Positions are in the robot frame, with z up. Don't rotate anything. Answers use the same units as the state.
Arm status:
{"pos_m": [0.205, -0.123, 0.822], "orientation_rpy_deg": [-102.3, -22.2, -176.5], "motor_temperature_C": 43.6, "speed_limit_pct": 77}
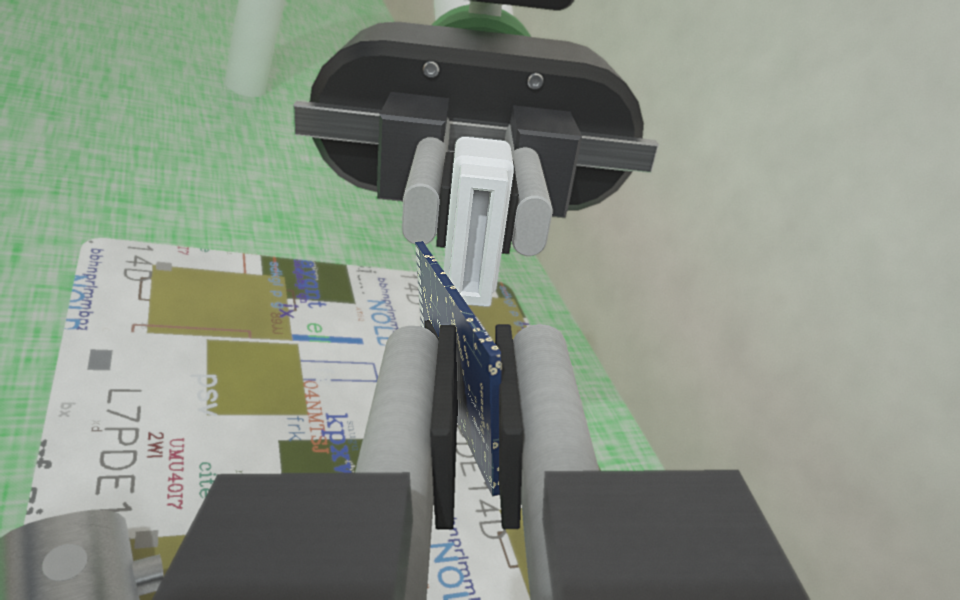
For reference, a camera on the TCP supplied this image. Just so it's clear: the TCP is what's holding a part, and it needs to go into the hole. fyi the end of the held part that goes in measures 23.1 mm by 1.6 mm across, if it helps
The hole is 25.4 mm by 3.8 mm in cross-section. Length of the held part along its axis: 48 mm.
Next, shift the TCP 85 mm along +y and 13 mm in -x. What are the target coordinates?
[0.192, -0.038, 0.822]

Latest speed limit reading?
77%
